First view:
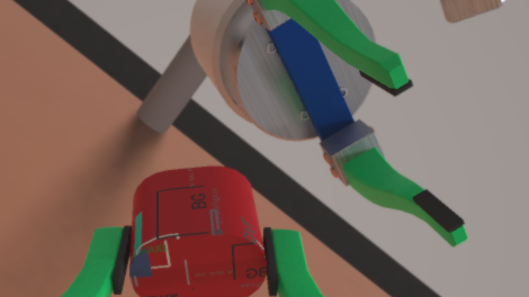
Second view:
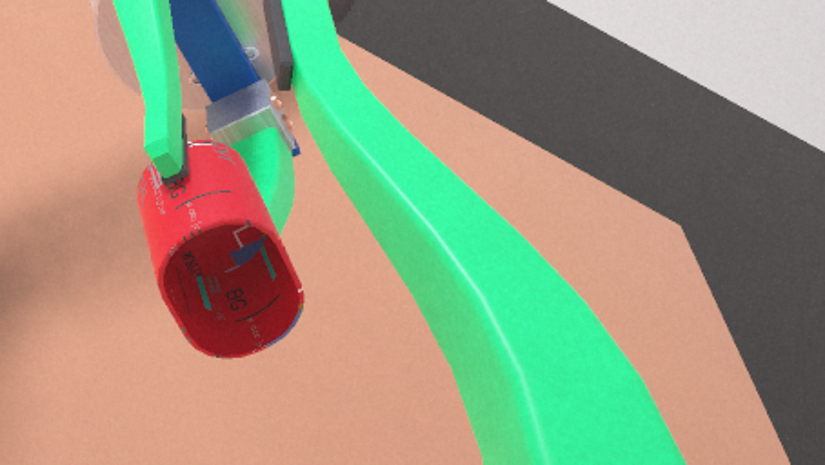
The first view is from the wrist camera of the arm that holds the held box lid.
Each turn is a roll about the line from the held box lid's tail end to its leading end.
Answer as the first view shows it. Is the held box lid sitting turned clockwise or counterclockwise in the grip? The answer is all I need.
Counterclockwise
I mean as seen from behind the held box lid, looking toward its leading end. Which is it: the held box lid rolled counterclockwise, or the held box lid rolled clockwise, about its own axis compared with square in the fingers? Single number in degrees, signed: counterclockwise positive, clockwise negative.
5
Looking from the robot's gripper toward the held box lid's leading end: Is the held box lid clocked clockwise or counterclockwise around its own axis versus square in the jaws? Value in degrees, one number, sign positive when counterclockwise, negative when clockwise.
5
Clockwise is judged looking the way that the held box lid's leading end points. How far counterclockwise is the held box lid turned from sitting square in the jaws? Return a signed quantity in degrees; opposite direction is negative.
5
